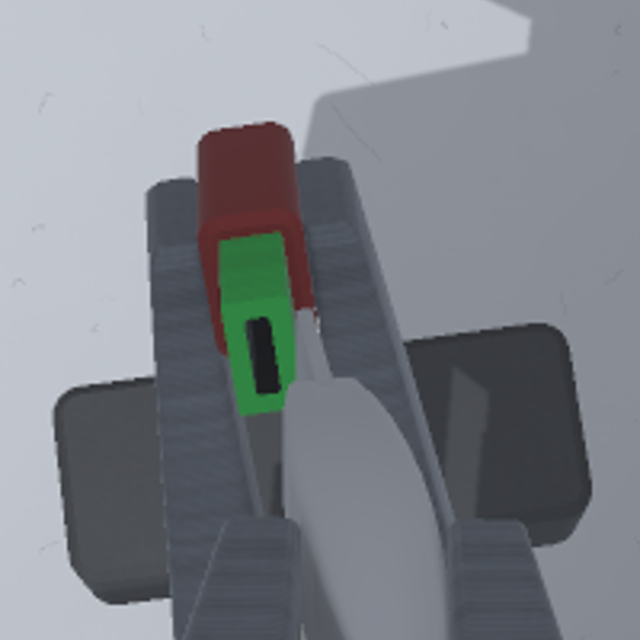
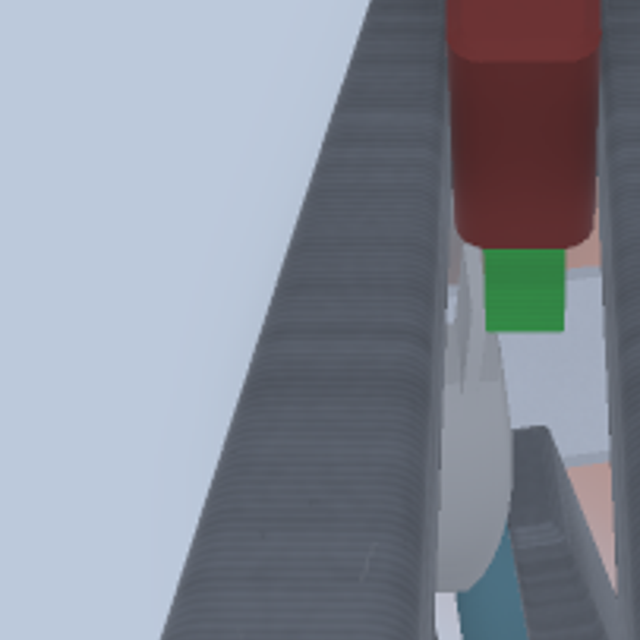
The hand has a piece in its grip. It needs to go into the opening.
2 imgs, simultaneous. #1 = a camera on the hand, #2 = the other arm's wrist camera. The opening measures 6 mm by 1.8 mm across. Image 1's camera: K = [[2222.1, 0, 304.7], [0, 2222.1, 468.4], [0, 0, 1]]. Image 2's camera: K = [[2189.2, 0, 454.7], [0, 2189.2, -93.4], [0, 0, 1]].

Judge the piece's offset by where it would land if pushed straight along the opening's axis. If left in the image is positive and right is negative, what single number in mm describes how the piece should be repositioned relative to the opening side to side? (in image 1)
+3 mm
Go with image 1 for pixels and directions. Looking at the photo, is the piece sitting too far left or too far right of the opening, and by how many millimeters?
Too far right, 3 mm
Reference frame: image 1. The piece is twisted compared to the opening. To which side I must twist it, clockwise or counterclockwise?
Counterclockwise
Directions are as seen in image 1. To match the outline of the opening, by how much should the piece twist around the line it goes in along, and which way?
Anticlockwise, 7.2°.
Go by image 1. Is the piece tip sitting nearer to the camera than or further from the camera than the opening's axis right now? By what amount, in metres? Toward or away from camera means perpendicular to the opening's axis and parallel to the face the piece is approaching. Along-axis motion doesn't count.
Nearer, 0.005 m
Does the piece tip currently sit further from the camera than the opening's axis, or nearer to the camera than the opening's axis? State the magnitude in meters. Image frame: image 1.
Nearer, 0.005 m
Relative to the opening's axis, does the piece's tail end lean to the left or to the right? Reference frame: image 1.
Right
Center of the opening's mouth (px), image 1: [263, 356]
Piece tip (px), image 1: [303, 344]
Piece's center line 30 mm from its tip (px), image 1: [378, 611]
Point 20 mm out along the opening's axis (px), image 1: [273, 514]
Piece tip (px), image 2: [475, 276]
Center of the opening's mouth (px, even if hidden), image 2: [524, 268]
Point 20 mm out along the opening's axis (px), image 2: [525, 441]
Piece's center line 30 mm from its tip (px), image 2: [448, 508]
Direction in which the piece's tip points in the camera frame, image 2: [0.06, -0.69, -0.72]
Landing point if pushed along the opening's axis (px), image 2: [473, 198]
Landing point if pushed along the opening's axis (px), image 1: [297, 284]
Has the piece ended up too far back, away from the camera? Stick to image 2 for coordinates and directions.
Yes
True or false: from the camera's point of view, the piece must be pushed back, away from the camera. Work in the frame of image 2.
False
